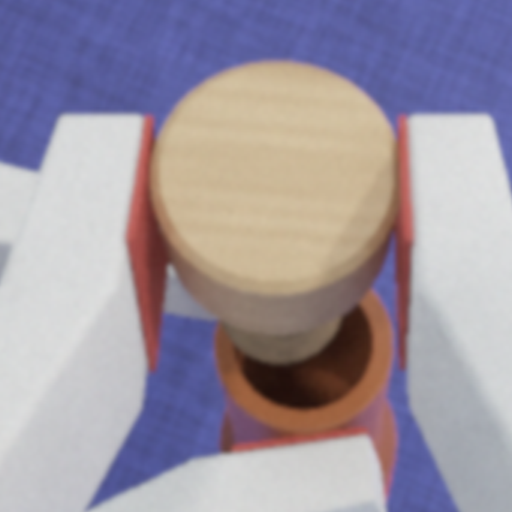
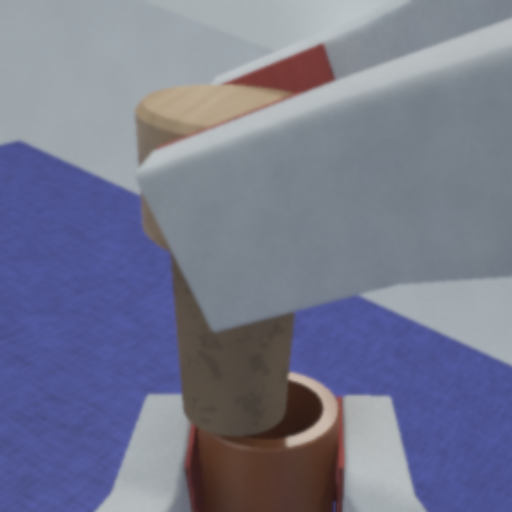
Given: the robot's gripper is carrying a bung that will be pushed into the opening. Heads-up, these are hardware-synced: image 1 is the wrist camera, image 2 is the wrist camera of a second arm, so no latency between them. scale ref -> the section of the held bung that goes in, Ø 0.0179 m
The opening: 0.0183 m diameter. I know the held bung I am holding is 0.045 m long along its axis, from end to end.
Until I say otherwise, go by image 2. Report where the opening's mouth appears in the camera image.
(268, 406)

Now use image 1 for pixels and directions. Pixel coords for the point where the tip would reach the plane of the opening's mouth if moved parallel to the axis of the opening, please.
(281, 306)

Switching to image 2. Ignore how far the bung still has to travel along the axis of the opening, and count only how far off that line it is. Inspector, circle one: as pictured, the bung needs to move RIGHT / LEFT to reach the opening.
Right

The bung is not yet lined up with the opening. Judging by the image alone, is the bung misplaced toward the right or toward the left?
Toward the left

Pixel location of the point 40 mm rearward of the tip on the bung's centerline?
(236, 144)

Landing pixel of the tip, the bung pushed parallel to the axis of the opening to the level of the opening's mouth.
(234, 414)

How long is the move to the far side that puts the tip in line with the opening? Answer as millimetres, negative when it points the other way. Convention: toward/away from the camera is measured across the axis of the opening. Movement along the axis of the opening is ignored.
2.1

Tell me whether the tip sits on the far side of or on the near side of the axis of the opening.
near side

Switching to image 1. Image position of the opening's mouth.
(303, 342)

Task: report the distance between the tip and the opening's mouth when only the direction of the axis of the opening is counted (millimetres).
1.5 mm

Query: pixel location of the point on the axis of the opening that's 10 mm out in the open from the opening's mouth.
(302, 318)

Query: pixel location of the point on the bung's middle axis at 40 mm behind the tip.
(277, 187)

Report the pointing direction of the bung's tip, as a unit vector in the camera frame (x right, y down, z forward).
[-0.07, 0.34, 0.94]

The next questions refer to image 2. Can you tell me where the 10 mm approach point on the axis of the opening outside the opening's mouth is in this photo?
(268, 353)

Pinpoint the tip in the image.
(234, 406)

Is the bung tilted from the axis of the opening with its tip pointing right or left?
left

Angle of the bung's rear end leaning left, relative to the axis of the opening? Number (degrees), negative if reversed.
-2

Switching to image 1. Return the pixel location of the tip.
(280, 302)

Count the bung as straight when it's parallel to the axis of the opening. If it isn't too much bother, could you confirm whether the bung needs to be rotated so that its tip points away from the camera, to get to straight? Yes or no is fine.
No

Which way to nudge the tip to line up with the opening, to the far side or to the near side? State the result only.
near side

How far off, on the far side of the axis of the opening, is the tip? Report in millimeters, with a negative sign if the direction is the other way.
5.3
